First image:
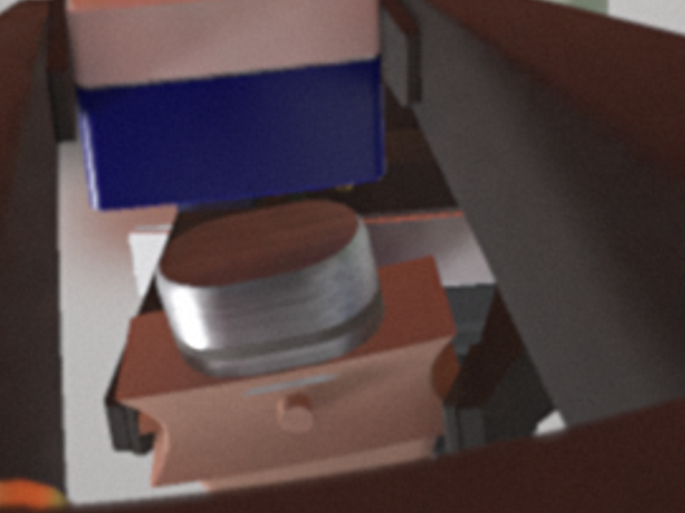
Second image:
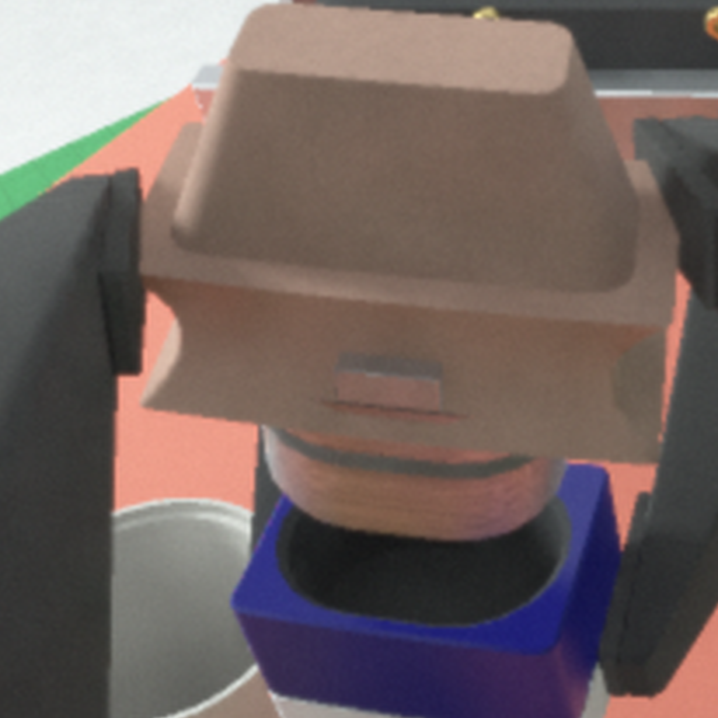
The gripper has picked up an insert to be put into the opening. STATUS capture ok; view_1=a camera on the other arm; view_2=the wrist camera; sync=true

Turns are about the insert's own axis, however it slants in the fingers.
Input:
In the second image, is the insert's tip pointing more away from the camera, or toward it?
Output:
Away

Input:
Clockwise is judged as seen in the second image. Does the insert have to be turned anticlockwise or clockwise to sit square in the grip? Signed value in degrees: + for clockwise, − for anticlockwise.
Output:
-18
